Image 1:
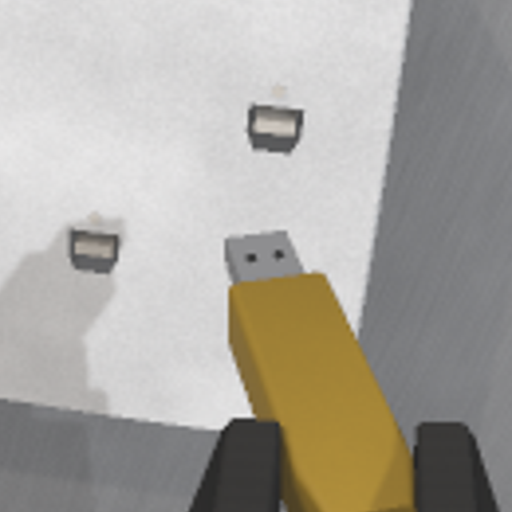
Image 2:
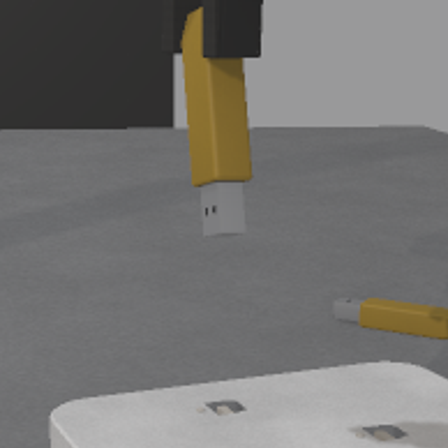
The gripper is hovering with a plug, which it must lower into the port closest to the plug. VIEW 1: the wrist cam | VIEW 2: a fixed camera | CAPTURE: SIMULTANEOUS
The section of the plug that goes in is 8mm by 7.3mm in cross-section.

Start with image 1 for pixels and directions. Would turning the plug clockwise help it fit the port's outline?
Yes.
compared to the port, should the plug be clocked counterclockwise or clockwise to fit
clockwise
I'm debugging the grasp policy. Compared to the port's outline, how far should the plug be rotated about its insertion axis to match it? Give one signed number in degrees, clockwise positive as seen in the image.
7°
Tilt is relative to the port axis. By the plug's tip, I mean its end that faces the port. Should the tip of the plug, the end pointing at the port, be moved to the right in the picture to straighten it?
Yes
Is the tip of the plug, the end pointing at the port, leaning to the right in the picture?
No
